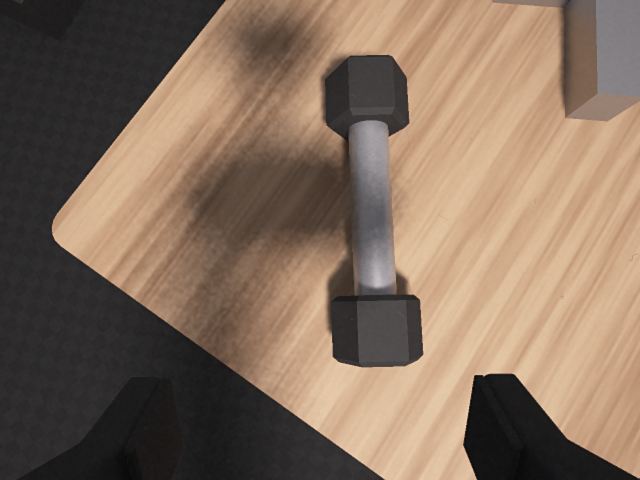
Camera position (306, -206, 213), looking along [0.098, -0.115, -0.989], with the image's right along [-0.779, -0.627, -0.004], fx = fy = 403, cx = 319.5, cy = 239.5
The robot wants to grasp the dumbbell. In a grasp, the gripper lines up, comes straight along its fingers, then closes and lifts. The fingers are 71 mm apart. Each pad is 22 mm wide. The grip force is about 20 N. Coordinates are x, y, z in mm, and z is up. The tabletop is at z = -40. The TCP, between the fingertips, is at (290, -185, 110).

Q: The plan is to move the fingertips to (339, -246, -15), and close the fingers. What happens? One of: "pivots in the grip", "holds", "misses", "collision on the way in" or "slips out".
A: collision on the way in

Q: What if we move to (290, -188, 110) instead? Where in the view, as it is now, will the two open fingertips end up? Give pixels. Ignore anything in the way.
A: (184, 404) and (473, 402)

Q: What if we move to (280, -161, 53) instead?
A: (206, 441) and (396, 439)

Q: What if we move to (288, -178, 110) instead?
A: (162, 443) and (455, 440)

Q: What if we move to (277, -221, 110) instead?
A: (308, 329) and (590, 327)

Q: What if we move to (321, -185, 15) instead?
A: (198, 317) and (345, 315)

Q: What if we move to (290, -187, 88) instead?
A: (208, 386) and (446, 384)
